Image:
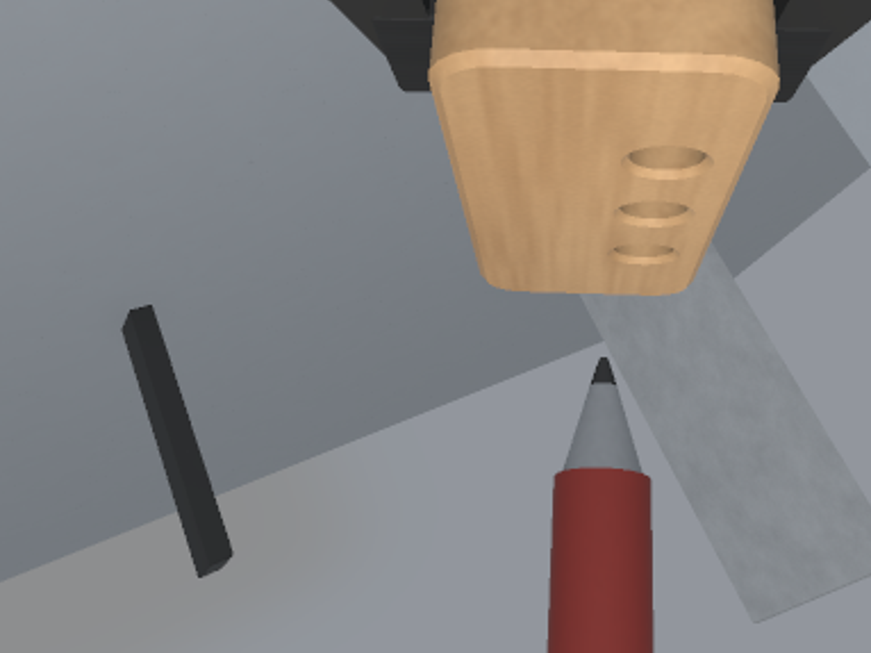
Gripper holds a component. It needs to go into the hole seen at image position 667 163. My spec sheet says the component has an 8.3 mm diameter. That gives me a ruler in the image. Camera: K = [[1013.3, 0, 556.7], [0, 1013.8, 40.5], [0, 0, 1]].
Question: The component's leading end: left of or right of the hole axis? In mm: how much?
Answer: left, 6.5 mm
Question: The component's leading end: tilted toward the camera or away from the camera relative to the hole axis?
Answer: away
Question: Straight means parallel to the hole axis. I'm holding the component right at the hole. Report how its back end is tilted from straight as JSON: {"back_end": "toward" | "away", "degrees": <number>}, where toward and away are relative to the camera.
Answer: {"back_end": "toward", "degrees": 7.2}
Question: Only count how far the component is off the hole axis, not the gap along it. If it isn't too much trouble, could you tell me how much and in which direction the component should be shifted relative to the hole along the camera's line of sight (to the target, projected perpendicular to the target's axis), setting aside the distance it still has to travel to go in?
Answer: 13.4 mm away from the camera
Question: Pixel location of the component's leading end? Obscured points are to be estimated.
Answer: [603, 358]
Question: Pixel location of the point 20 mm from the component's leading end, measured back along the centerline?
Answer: [600, 609]
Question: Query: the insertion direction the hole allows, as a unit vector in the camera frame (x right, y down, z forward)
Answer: [0.03, -0.88, 0.47]
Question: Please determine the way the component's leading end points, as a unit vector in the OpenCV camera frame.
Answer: [0.04, -0.82, 0.57]
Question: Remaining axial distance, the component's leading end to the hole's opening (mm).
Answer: 24.0 mm
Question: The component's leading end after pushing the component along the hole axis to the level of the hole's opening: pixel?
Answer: [606, 115]
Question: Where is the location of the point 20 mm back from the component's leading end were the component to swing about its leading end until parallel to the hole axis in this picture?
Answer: [601, 611]
